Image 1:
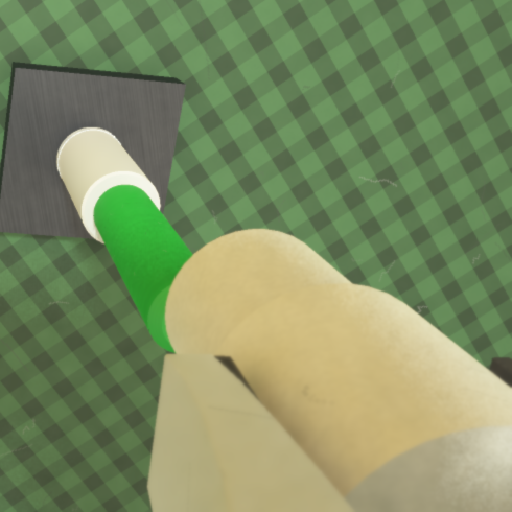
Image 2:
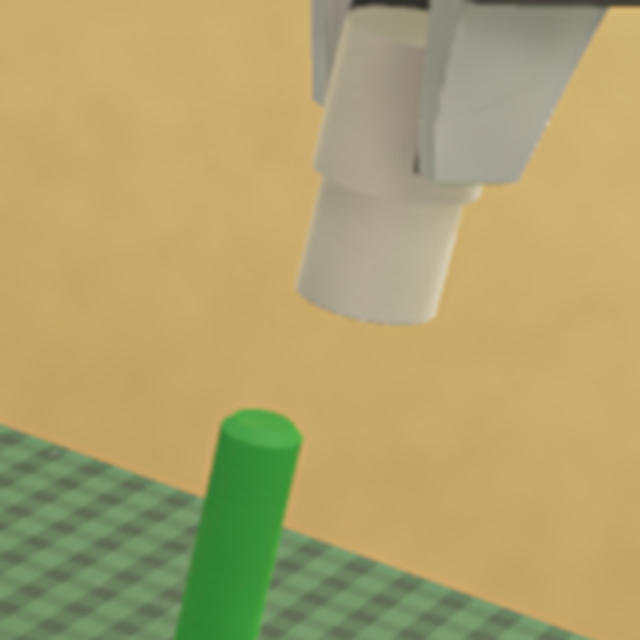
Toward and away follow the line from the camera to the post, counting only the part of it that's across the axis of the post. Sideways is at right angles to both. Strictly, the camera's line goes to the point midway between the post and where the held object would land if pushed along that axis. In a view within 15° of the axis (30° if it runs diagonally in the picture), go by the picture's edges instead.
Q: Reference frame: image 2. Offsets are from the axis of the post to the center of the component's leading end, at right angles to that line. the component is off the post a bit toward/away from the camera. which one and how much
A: away, 8.3 mm

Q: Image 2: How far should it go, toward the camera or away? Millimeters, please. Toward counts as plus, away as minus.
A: +8.3 mm

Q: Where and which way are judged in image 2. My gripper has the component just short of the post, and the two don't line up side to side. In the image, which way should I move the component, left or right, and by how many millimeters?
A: Left, 12.0 mm

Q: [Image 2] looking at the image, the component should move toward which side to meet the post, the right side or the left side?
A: the left side
